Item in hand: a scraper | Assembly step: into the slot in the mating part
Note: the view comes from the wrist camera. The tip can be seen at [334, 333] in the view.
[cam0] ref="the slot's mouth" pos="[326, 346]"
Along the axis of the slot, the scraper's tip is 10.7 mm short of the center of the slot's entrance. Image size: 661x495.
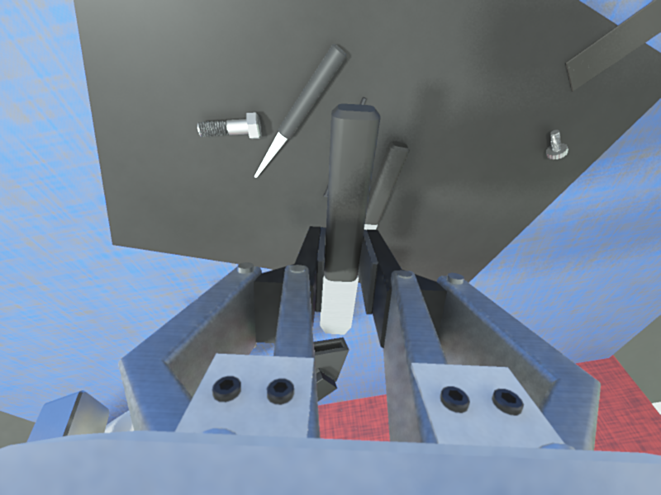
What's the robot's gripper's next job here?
Tilt the scraper's rear end 8° right and 8° away from the camera, pivoting on its tip. Turn it 20° counterclockwise, as seen from its rear end. Shift the scraper 2 mm left and 2 mm towards the camera. Then guide it straight in.
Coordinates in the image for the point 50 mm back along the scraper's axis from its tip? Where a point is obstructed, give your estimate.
[340, 273]
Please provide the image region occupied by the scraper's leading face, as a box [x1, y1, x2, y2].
[325, 332, 344, 334]
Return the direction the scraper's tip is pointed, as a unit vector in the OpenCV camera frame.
[-0.05, 0.77, 0.64]
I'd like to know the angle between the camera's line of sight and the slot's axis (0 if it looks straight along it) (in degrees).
39°
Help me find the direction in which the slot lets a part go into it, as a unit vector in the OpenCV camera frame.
[-0.21, 0.81, 0.55]
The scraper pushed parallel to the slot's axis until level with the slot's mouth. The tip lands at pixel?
[331, 344]
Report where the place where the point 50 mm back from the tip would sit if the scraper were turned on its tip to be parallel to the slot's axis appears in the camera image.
[356, 269]
